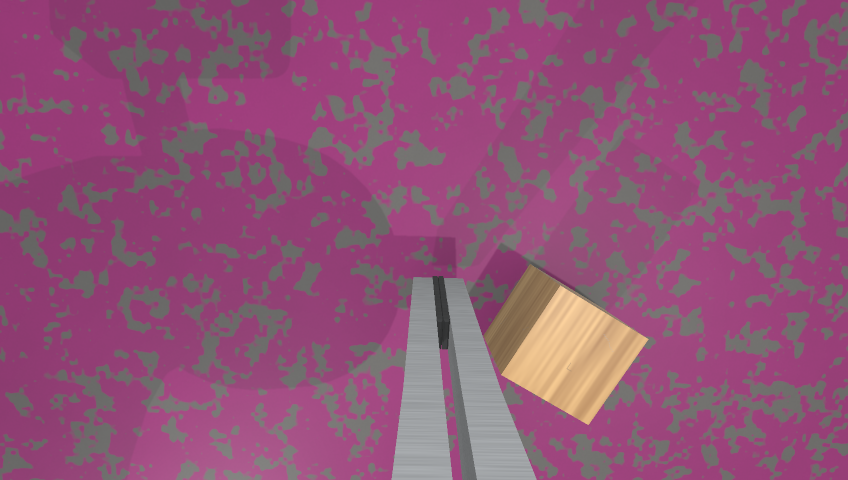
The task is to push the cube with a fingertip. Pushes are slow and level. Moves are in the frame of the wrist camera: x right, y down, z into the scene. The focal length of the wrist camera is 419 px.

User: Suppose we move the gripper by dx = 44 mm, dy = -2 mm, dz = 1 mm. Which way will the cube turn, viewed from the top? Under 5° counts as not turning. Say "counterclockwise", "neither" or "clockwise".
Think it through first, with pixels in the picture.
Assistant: The push goes from (437, 288) to (557, 282).
In the picture, it goes mostly right.
The center of mass is at (556, 337). Projected to the push's height, it's at (549, 329).
The push's line passes above the center of mass.
Pushing right, above the center of mass, turns it clockwise.
Answer: clockwise
